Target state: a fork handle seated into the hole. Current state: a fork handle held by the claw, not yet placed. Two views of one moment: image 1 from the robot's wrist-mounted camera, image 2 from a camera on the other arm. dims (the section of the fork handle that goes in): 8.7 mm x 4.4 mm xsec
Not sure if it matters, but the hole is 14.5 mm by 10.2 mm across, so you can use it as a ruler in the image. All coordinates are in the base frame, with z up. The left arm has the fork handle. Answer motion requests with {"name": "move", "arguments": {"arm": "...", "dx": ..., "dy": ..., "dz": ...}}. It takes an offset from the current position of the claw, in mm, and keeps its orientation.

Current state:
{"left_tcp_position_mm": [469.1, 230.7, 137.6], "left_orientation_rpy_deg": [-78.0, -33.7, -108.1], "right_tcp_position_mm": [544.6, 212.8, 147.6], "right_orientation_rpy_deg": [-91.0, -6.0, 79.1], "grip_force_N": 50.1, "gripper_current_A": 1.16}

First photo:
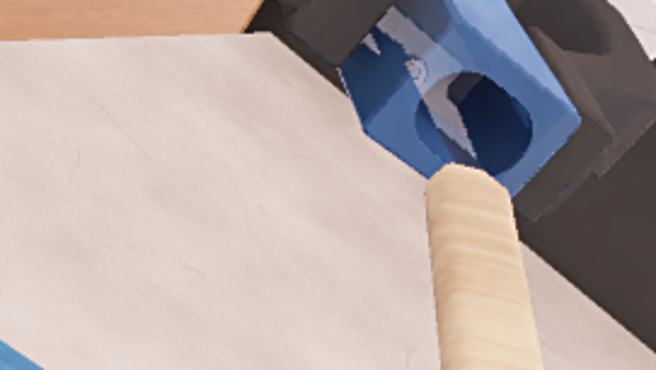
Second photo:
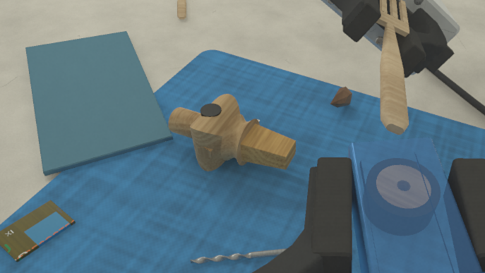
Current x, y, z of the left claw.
[469.1, 230.7, 137.6]
